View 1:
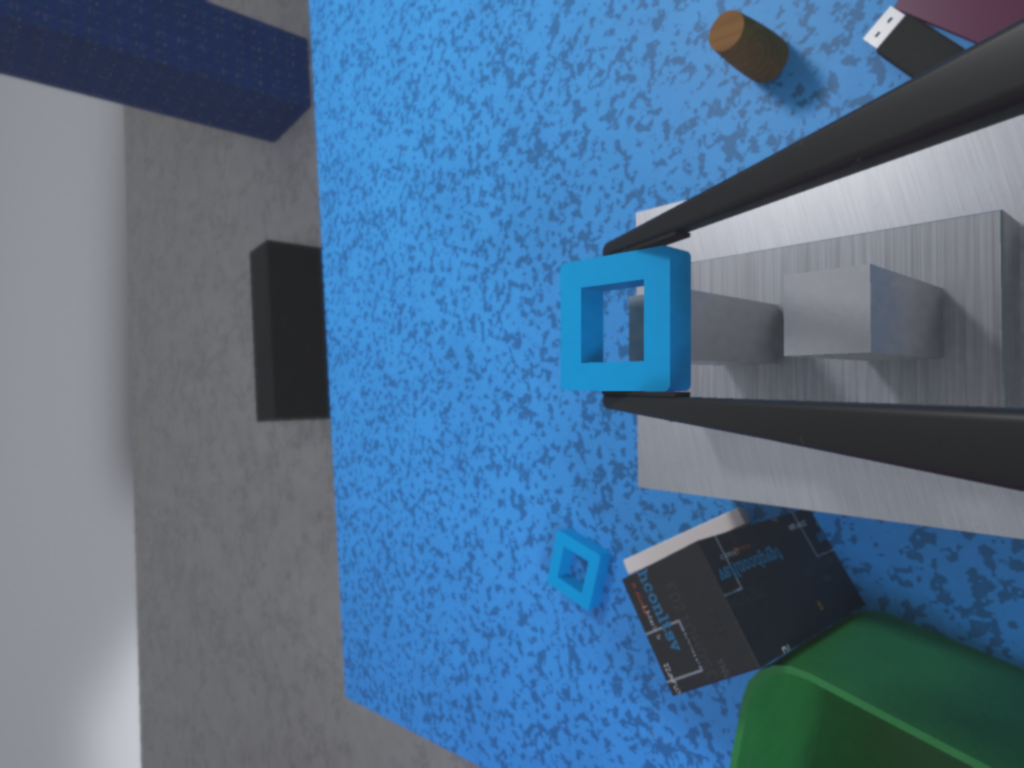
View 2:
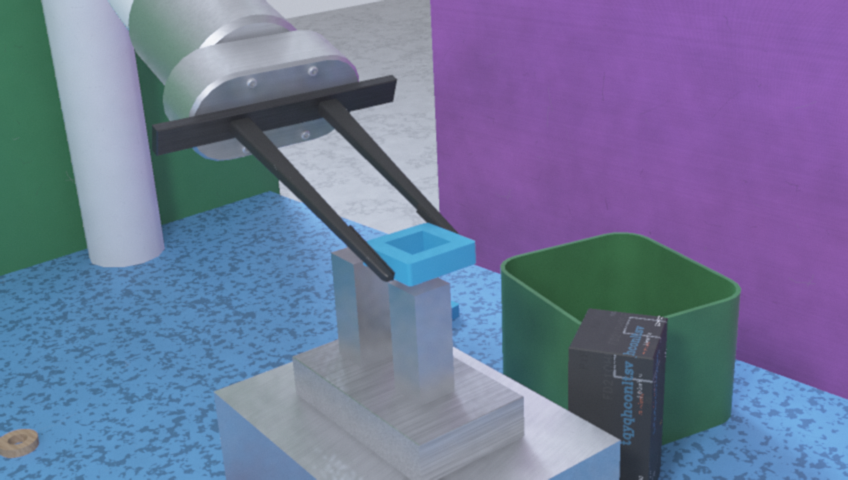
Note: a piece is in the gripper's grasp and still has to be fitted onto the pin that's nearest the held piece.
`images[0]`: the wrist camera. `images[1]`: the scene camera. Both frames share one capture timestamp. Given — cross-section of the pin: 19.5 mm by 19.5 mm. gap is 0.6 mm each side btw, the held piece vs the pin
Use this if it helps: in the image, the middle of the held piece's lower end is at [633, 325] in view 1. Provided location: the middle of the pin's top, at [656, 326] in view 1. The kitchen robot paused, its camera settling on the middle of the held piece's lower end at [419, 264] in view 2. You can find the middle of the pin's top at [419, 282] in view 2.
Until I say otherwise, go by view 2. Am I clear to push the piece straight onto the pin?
No. Move the piece 0.6 mm left and 0.8 mm farther from the camera. Then slide it straight on.
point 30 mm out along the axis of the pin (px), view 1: [585, 319]
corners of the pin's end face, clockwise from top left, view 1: [628, 296], [685, 288], [686, 359], [629, 362]
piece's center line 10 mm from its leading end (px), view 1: [611, 322]
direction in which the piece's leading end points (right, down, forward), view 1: [0.72, 0.00, 0.70]
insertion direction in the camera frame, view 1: [0.74, 0.00, 0.67]
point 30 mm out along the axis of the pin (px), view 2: [415, 218]
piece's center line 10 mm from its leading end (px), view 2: [417, 242]
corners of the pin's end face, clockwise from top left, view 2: [387, 282], [423, 270], [450, 283], [414, 296]
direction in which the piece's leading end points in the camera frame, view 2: [0.07, 0.94, 0.34]
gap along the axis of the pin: 9.2 mm
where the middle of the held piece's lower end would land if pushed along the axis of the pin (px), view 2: [420, 283]
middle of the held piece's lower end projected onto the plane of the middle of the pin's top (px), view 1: [653, 327]
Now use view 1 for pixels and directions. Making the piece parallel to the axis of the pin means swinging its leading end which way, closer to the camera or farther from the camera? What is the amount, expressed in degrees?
closer, 2.0°
